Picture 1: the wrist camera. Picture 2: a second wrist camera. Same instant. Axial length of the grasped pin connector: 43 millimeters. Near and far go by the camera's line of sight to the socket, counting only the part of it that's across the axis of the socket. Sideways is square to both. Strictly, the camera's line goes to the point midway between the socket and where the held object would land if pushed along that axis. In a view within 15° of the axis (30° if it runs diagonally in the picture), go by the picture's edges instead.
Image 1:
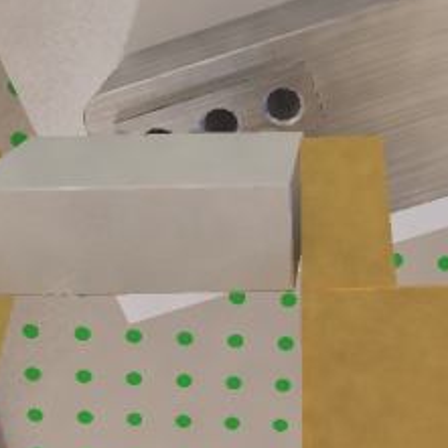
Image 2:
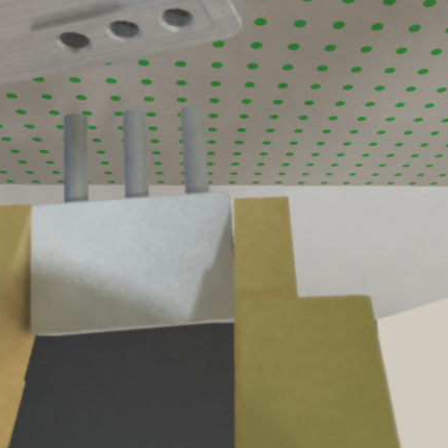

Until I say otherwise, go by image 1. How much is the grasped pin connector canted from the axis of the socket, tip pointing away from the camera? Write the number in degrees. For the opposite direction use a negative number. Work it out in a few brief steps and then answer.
Tip at (195, 143)
30 mm back along its center line: (154, 203)
If it were straight, that would be at (166, 225)
The difference has a component of 16.8 px toward the camera
At about 7.06 px/mm, that's 16.8 / 7.06 = 2.4 mm
Its back end leans asin(2.4 / 30) = 5° that way, so its tip points away from the camera
So: 5

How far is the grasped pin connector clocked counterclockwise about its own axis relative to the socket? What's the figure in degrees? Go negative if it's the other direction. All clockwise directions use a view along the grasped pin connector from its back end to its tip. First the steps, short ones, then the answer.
Across its tip, its midline runs from (107, 144) to (284, 141)
Matched to the socket, that would run from (113, 169) to (279, 116)
So it's rolled about 17° clockwise
So: -17

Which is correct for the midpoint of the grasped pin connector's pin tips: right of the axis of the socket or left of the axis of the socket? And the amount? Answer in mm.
3.0 mm left

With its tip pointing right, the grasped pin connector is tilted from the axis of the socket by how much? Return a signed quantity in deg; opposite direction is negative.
4

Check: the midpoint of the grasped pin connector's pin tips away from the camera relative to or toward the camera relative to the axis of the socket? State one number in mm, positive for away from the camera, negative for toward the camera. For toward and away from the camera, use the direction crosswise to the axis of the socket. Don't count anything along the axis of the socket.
-2.4

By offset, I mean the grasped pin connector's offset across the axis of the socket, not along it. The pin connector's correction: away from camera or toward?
Away from the camera.
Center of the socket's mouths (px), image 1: (220, 125)
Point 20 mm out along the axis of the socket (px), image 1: (207, 167)
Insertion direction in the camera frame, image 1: [-0.04, -0.36, 0.93]
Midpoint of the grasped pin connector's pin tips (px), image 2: (134, 114)
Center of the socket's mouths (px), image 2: (124, 31)
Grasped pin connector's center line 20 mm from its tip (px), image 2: (137, 207)
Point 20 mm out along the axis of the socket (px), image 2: (121, 116)
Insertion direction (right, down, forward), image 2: [-0.04, -0.95, 0.32]
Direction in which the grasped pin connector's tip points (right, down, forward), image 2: [-0.08, -0.97, 0.22]
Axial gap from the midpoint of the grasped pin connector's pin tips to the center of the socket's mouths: 17.7 mm
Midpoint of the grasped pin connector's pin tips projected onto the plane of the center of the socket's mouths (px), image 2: (136, 41)
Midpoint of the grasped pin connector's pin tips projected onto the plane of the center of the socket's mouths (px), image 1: (208, 108)

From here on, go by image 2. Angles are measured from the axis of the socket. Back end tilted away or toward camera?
away

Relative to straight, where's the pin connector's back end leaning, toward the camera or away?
It's leaning away from the camera.
